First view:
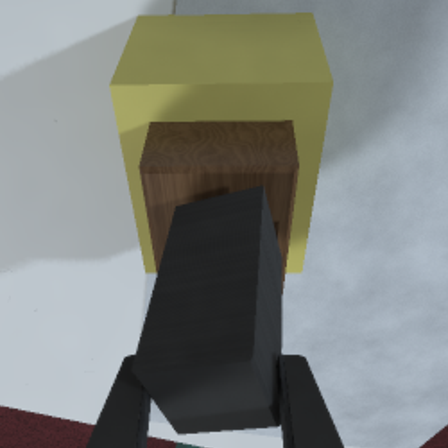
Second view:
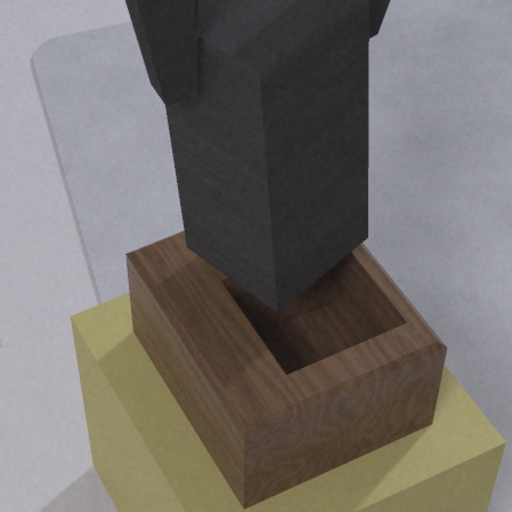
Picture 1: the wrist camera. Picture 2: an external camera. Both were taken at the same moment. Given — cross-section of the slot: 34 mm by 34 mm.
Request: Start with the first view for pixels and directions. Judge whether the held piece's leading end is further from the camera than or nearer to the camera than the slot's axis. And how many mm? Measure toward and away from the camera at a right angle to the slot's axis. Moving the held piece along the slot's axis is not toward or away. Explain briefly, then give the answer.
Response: The first view: tip at (231, 232), slot at (234, 256)
The second view: tip at (276, 245), slot at (312, 301)
Let g be the gap along the axis, d the offset away from the first view's camera, and s the offset to the right in the first view
s ≈ -1.3 mm
In the first view it looks -8.7 mm out along the axis: 0.64 g + 0.77 d = -8.7
In the second view it looks 13.7 mm out along the axis: 0.64 g - 0.65 d + 0.42 s = 13.7
Solving: g = 5.8 mm, d = -16.2 mm
Answer: 16.2 mm nearer

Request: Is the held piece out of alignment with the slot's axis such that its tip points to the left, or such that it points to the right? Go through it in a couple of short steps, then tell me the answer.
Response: Tip at (231, 232)
50 mm back along its center line: (219, 329)
If it were straight, that would be at (229, 332)
The difference has a component of 10.6 px to the left
At about 3.23 px/mm, that's 10.6 / 3.23 = 3.3 mm
Its tail end leans asin(3.3 / 50) = 4° that way, so its tip points to the right
Answer: right

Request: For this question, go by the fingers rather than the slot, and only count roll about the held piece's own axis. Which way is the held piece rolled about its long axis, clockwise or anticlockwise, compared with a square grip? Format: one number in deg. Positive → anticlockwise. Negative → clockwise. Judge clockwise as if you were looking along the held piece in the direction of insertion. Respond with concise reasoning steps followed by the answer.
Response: Across its tip, its midline runs from (193, 240) to (271, 223)
Square in the fingers, that would run from (191, 229) to (271, 234)
So it's rolled about 18° anticlockwise
Answer: +18

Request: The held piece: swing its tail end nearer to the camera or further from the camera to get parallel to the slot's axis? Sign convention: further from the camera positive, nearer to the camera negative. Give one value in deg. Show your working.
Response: If it were straight, the held piece would be seen about 37° from end-on
It's seen about 36° from end-on
Its tail end leans 37 - 36 = 1° nearer to the camera, so its tip points further from the camera
Answer: +1

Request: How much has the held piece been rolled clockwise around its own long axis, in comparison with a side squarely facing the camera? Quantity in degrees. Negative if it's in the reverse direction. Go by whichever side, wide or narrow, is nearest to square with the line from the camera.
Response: -22

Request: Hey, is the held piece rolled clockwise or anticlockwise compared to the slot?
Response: anticlockwise

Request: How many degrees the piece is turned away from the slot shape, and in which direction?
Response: 17° counterclockwise

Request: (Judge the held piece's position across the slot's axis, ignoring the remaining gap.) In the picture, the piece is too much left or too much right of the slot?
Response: Too much left

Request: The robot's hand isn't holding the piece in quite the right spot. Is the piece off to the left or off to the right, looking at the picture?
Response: It's off to the left.
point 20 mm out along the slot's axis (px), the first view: (234, 289)
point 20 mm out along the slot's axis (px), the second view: (315, 248)
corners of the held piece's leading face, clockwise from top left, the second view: (192, 249), (275, 183), (362, 240), (278, 311)
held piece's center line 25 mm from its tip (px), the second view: (271, 176)
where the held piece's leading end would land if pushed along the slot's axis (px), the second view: (276, 260)
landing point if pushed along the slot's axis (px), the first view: (231, 222)
